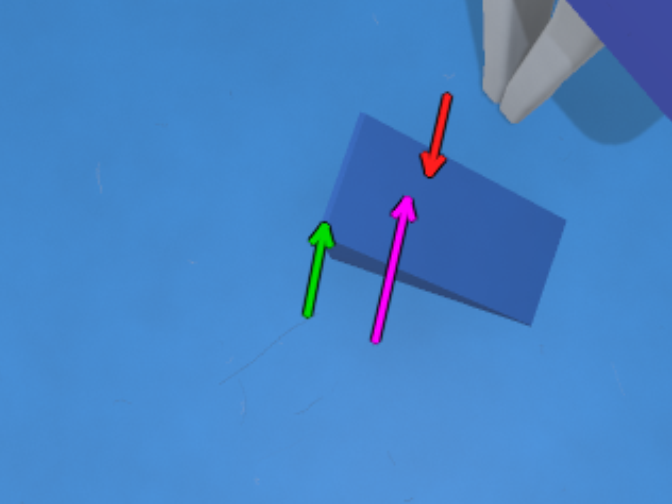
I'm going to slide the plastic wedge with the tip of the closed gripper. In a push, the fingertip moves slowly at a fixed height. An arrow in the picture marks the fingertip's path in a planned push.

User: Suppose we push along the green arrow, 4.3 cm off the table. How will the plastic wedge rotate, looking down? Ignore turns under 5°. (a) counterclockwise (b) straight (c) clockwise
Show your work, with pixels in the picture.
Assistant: The push goes from (307, 314) to (324, 226).
In the picture, it goes mostly up.
The center of mass is at (419, 221). Projected to the push's height, it's at (421, 205).
The push's line passes left of the center of mass.
Pushing up, left of the center of mass, turns it clockwise.
Answer: c
